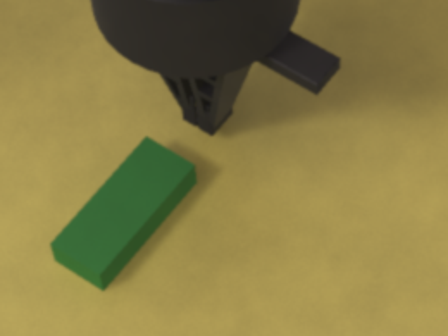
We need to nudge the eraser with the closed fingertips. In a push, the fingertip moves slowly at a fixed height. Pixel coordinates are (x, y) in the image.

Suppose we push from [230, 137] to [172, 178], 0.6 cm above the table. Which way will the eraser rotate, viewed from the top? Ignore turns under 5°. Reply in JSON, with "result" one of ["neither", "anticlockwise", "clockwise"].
{"result": "neither"}
